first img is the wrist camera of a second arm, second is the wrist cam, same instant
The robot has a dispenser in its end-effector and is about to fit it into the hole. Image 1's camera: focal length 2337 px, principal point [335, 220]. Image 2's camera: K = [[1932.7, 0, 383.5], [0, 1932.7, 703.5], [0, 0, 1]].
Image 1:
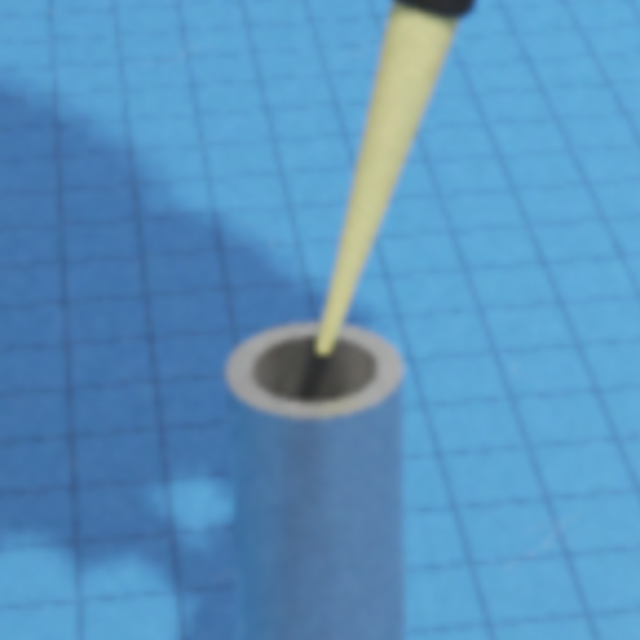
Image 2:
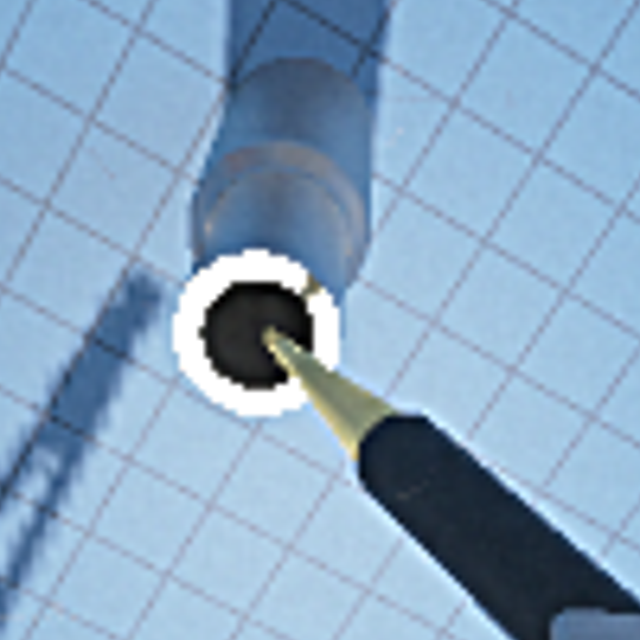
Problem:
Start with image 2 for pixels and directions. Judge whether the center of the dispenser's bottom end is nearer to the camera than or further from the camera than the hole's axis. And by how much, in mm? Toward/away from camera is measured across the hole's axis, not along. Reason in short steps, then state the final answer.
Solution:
Image 2: tip at [270, 336], hole at [258, 335]
Image 1: tip at [323, 350], hole at [314, 368]
Let g be the gap along the axis, d the offset away from image 2's camera, and s the offset to the right in image 2
s ≈ 1.4 mm
In image 2 it looks -0.2 mm out along the axis: 0.31 g + 0.95 d - 0.01 s = -0.2
In image 1 it looks 1.9 mm out along the axis: 0.85 g - 0.48 d + 0.22 s = 1.9
Solving: g = 1.5 mm, d = -0.7 mm
Answer: Nearer, 0.7 mm
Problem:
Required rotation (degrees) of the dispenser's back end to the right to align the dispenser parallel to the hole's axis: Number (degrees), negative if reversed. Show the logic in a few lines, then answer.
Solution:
Tip at [270, 336]
50 mm back along its center line: [443, 497]
If it were straight, that would be at [239, 508]
The difference has a component of 199.3 px to the right
At about 10.88 px/mm, that's 199.3 / 10.88 = 18.3 mm
Its back end leans asin(18.3 / 50) = 21° that way, so its tip points to the left
Answer: -21
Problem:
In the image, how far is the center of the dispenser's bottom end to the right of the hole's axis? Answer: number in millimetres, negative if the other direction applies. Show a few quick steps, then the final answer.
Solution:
Tip at [270, 336], hole at [258, 335]
Gap along the axis ≈ 1.5 mm
Pushed straight in, it lands at [271, 332]
Its miss has a component of 12.1 px to the right
Scale that way ≈ 8.78 px/mm
Offset = 12.1 / 8.78 = 1.4 mm
Answer: 1.4
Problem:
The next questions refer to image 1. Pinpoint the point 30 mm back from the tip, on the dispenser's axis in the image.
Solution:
[403, 85]
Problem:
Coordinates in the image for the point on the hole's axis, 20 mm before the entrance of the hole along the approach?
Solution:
[309, 203]
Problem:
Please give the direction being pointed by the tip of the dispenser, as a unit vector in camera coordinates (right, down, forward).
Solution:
[-0.28, 0.93, 0.25]
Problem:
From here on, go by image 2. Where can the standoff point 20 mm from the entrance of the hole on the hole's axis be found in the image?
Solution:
[246, 394]
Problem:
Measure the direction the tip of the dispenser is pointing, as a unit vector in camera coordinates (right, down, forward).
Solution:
[-0.37, -0.45, 0.81]
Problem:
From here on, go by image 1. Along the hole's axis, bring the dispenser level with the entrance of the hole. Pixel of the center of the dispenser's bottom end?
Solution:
[323, 362]
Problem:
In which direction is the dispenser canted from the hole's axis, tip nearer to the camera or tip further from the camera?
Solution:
Nearer
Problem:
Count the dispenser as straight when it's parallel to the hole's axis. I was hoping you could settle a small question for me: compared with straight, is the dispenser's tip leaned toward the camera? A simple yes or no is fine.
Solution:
Yes
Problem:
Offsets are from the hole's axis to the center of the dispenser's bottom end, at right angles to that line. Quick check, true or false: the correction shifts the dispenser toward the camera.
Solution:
True
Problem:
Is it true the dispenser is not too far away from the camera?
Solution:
No
